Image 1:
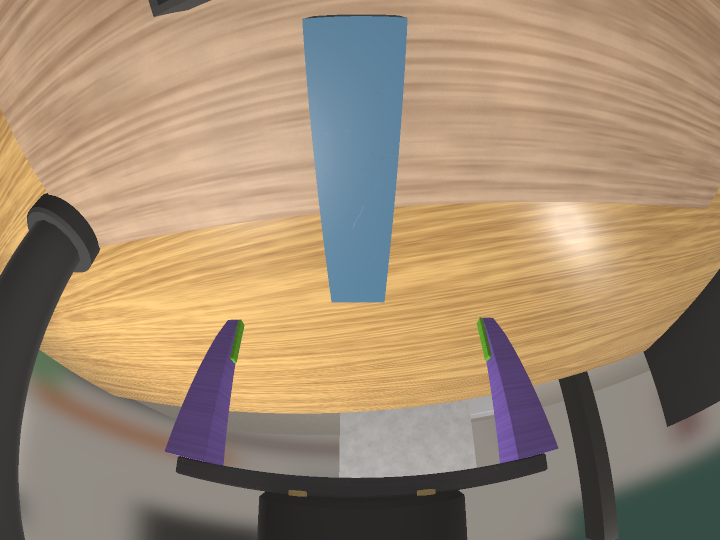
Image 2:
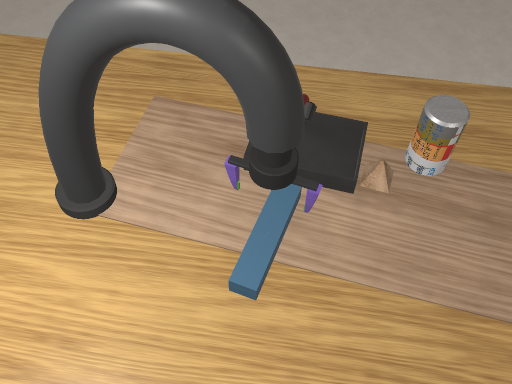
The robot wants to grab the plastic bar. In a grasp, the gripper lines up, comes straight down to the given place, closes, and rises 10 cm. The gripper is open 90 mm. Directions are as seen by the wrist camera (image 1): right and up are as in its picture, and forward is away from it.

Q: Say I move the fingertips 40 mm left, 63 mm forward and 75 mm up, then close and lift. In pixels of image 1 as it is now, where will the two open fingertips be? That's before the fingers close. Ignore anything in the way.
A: (225, 181) and (369, 174)

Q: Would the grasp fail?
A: Yes
